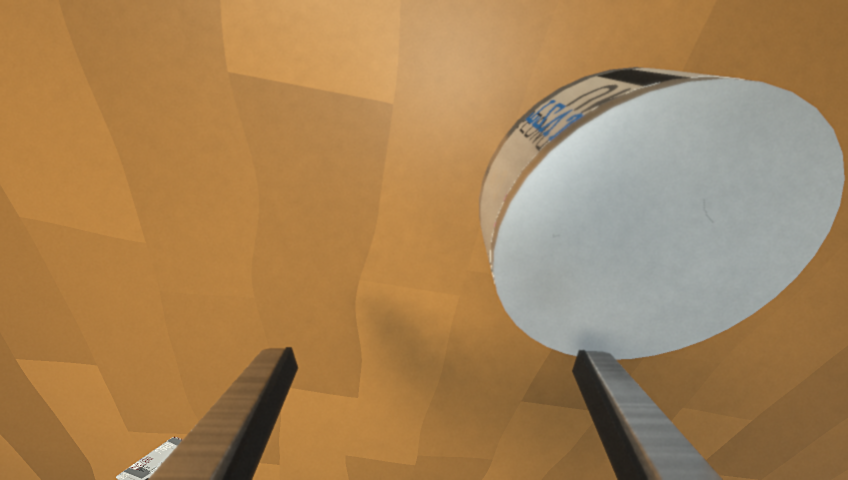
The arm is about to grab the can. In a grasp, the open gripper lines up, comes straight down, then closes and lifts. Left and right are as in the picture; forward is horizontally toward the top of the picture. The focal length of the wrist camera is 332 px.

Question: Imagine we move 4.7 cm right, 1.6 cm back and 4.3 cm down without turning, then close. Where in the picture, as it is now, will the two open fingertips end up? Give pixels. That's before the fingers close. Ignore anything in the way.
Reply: (450, 301) and (643, 302)

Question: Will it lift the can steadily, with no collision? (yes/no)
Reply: no
